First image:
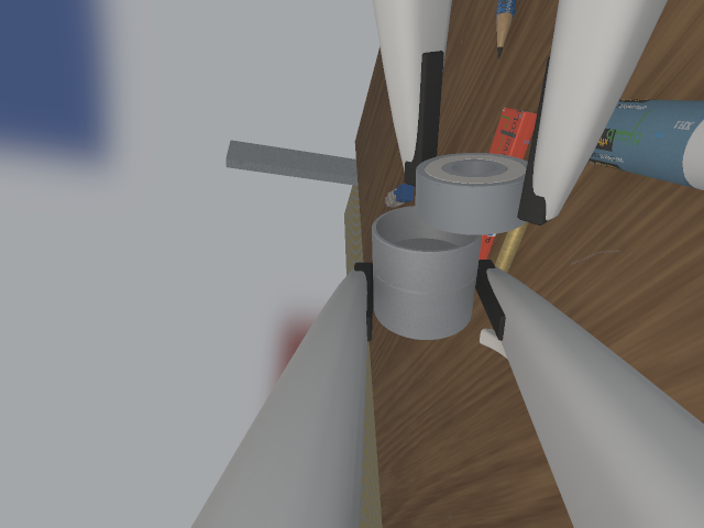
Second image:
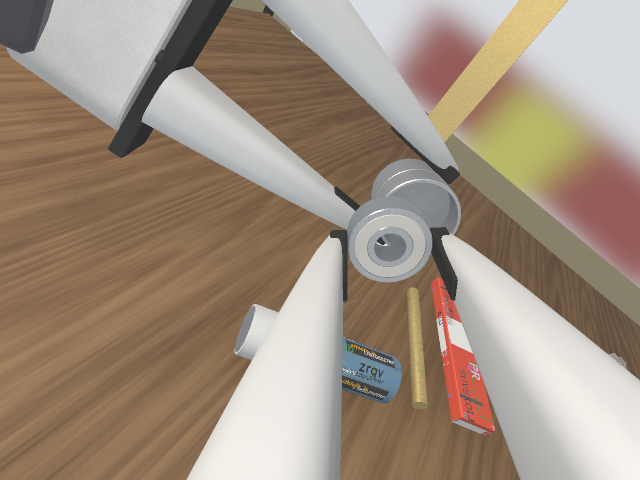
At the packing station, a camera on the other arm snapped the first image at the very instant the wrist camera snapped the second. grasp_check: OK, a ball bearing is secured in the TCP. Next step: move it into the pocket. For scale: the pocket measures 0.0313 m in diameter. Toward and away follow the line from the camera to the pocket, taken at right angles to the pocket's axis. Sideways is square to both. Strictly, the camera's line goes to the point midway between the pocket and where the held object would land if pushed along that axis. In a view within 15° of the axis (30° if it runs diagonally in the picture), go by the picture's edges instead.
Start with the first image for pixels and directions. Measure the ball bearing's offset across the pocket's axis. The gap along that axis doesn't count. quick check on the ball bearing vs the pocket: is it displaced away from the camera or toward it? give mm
toward the camera, 7.0 mm
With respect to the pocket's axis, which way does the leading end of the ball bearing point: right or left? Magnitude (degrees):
right, 1°
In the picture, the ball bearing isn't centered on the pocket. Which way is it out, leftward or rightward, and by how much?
Rightward, 12.4 mm
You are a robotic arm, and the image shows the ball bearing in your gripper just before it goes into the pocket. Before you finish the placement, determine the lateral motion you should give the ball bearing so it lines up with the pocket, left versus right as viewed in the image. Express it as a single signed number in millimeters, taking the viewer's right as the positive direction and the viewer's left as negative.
-12.4 mm
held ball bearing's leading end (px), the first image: (470, 211)
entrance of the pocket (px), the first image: (425, 225)
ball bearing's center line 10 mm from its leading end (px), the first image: (473, 176)
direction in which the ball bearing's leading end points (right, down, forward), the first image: [0.07, 0.86, 0.50]
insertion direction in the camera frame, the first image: [0.05, 0.86, 0.51]
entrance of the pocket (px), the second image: (418, 219)
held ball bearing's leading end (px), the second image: (385, 232)
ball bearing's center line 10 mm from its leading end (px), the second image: (389, 244)
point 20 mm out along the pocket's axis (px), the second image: (428, 241)
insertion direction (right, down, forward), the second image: [0.06, -0.45, 0.89]
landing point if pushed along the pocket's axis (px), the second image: (383, 223)
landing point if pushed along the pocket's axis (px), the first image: (467, 238)
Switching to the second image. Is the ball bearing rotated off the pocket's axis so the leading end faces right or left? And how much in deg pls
left, 1°
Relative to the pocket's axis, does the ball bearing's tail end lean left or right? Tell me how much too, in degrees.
right, 1°
